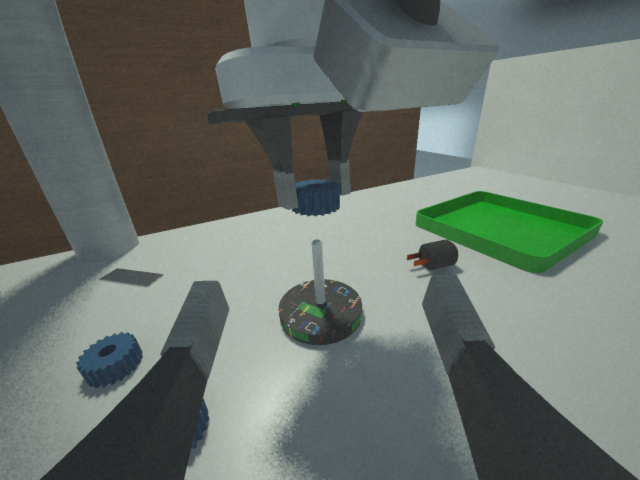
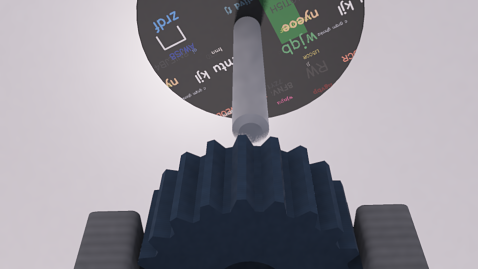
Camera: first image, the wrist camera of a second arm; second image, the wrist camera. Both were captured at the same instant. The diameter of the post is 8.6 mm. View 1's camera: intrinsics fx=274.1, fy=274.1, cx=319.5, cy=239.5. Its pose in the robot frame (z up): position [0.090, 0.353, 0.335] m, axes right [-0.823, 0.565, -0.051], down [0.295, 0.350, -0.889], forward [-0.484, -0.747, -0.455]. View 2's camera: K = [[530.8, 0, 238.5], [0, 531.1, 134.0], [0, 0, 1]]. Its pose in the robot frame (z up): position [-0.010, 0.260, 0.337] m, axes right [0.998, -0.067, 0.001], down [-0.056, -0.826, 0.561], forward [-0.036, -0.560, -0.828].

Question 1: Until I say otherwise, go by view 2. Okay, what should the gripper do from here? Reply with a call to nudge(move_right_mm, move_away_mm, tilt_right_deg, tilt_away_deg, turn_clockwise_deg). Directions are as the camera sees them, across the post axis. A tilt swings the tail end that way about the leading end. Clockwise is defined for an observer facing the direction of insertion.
nudge(0.8, 0.3, 1, 0, 0)
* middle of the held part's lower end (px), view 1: (315, 207)
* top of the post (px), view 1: (316, 240)
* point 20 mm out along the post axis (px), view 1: (315, 217)
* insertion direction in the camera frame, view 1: [0.05, 0.89, 0.45]
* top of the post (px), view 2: (250, 133)
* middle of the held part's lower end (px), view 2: (249, 215)
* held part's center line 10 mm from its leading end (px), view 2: (249, 256)
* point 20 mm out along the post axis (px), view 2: (252, 189)
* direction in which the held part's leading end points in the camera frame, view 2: [0.01, -0.56, 0.83]
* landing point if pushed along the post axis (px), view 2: (247, 132)
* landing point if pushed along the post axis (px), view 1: (317, 240)
